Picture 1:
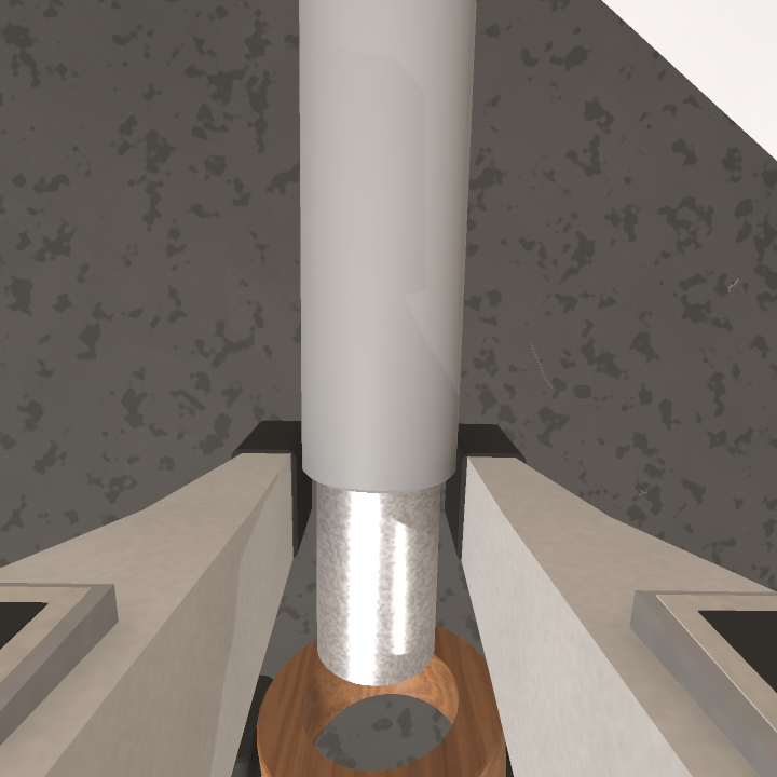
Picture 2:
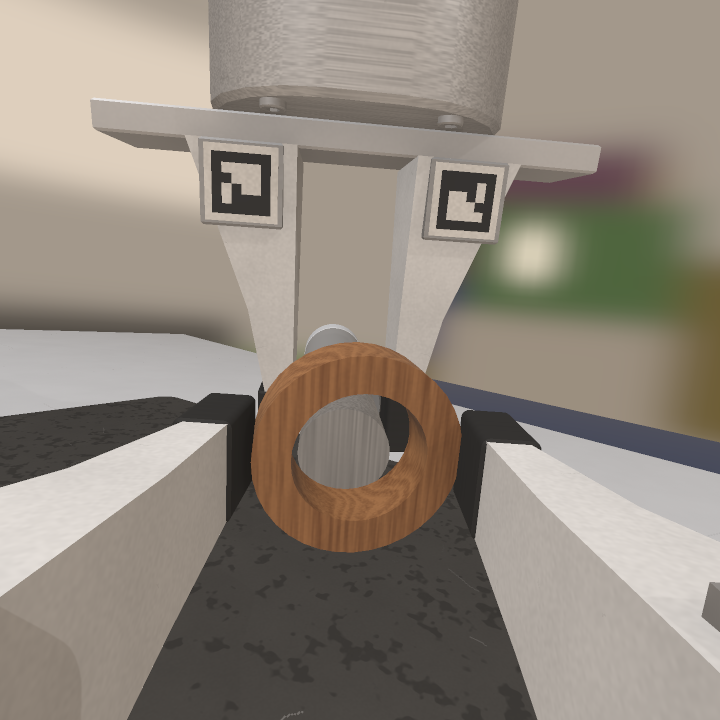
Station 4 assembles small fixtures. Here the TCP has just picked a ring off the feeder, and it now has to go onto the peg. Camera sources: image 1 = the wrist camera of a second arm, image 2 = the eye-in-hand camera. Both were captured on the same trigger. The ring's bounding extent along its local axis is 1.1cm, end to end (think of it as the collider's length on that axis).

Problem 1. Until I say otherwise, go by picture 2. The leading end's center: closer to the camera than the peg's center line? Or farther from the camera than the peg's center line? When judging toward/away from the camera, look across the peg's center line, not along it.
closer
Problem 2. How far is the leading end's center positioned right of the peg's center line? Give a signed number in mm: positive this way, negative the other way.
1.9
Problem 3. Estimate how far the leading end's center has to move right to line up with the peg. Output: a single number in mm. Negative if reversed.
-1.9
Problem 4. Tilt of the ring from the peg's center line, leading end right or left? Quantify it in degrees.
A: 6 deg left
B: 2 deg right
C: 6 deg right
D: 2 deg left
A
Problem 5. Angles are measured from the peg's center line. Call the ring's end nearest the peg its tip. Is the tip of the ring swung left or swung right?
It's swung left.
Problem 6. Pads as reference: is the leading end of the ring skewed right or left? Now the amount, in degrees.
12 deg left
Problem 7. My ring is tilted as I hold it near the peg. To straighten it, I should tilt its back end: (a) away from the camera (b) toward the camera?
b
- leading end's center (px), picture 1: (379, 695)
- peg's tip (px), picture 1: (375, 641)
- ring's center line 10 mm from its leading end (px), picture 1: (385, 748)
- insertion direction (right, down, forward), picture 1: [0.02, -0.99, -0.15]
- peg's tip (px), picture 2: (344, 453)
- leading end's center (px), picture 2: (350, 434)
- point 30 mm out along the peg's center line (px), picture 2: (353, 536)
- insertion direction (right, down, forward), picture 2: [-0.08, -0.22, 0.97]
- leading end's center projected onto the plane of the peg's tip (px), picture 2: (349, 425)
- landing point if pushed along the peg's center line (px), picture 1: (380, 668)
